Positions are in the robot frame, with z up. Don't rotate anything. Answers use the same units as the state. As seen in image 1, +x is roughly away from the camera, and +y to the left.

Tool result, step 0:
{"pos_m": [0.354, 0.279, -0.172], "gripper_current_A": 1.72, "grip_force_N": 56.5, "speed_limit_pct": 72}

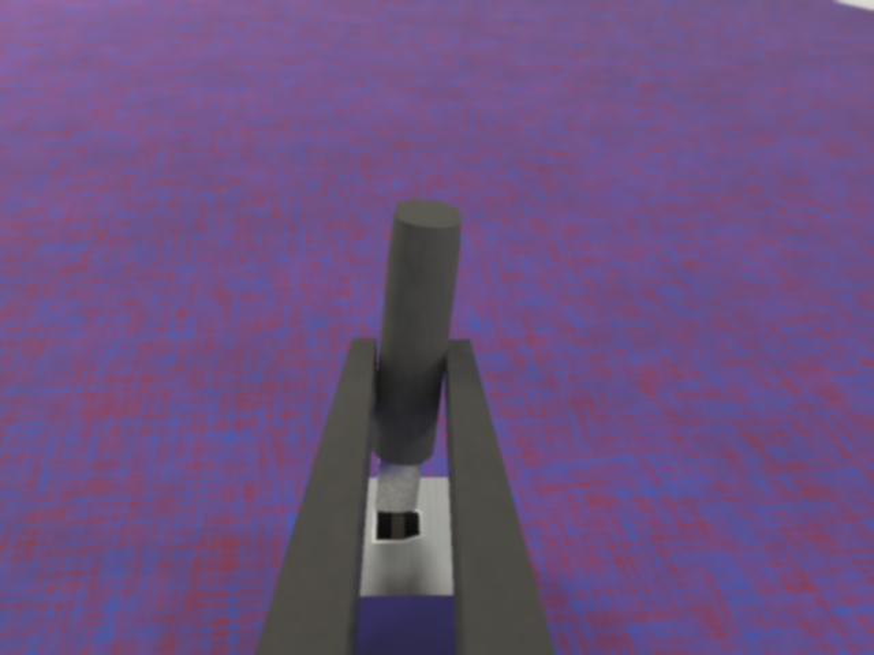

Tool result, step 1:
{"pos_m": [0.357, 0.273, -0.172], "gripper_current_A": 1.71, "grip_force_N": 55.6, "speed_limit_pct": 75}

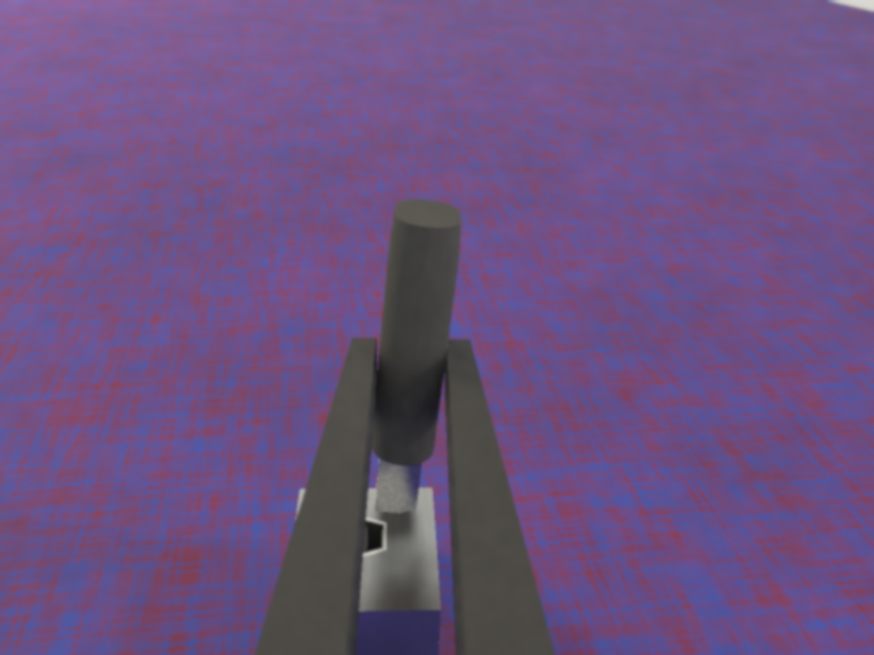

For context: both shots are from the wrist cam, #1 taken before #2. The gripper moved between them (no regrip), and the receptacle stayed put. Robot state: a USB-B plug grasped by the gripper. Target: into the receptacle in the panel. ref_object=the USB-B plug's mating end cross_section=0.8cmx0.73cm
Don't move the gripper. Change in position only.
[0.000, 0.000, 0.000]
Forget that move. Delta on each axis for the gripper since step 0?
[0.003, -0.006, 0.000]
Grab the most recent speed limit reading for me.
75%
